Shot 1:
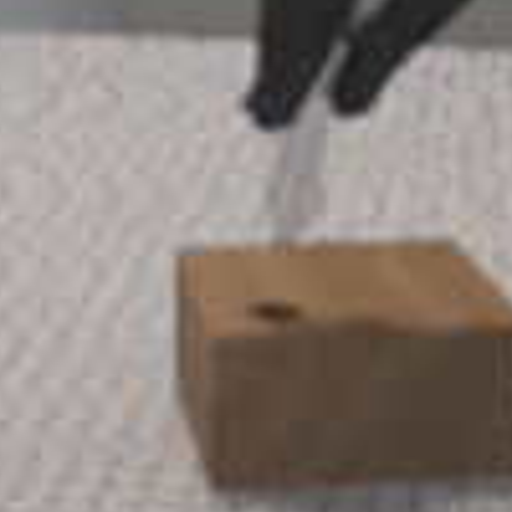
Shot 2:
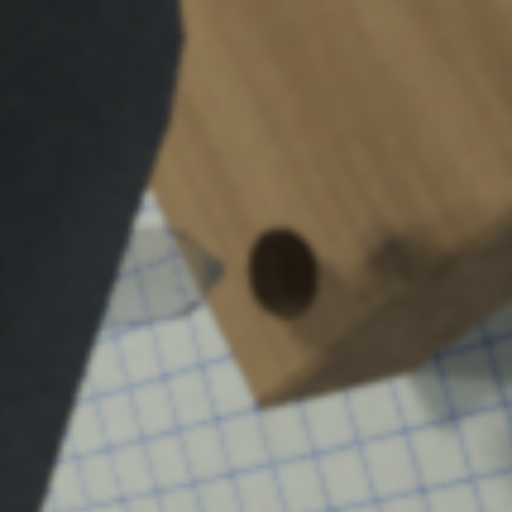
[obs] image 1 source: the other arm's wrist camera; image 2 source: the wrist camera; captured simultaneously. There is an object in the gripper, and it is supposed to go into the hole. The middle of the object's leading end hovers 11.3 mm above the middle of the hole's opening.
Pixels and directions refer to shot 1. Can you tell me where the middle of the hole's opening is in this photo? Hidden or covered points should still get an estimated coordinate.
(276, 311)
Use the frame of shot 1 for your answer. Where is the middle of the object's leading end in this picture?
(283, 250)
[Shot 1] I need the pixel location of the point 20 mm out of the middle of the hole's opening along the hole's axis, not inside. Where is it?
(279, 204)
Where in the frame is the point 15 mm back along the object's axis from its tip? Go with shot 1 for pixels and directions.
(296, 168)
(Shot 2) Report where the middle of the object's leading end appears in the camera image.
(216, 269)
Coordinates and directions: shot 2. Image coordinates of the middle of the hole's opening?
(282, 273)
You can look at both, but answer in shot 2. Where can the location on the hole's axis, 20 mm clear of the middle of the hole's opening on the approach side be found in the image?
(154, 291)
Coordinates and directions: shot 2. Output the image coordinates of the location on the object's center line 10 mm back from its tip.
(157, 275)
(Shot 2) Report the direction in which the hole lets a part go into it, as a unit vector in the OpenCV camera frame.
[0.52, 0.04, 0.85]
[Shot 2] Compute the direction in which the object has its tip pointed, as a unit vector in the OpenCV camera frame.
[0.41, 0.09, 0.91]
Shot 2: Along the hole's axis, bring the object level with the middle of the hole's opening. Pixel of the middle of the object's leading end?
(285, 260)
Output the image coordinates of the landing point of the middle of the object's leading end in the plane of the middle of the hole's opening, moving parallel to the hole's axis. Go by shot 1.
(281, 310)
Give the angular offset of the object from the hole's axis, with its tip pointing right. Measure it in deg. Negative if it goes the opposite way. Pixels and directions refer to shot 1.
-7
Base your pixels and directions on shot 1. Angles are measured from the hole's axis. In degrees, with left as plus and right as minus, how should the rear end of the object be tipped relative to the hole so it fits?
+7°
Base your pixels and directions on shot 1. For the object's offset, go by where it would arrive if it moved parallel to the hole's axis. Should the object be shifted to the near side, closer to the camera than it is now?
Yes
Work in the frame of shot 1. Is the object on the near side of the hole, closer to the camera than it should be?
No
